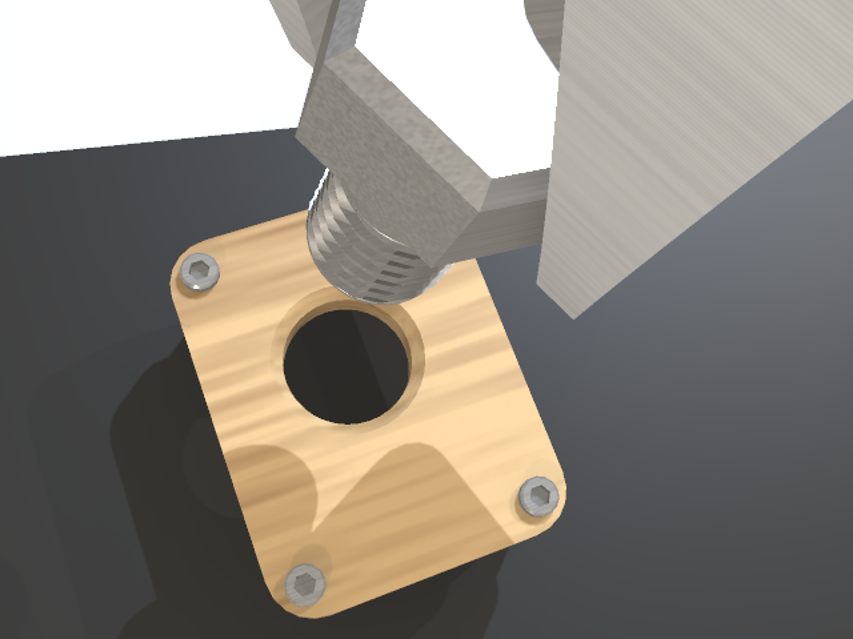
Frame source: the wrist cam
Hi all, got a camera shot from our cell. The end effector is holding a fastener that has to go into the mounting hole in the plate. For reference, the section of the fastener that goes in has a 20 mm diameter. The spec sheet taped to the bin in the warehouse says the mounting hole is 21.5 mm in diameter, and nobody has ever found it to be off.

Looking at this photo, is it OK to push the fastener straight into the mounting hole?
Not yet. Swing the fastener's top 10 degrees left and 2 degrees closer to the camera, pivoting on its bottom. Move the fastener 1 mm left and 7 mm closer to the camera. Then push it straight in.

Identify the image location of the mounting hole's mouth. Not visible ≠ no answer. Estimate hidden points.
(348, 357)

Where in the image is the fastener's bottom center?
(376, 237)

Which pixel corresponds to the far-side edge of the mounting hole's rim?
(359, 297)

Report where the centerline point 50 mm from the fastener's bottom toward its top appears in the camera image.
(516, 30)

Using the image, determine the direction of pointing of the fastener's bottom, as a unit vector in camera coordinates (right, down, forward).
[-0.29, 0.30, 0.91]

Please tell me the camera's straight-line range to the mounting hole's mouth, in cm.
17.0 cm

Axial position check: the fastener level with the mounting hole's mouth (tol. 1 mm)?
no

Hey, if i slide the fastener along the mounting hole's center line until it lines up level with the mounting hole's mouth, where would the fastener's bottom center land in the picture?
(361, 318)
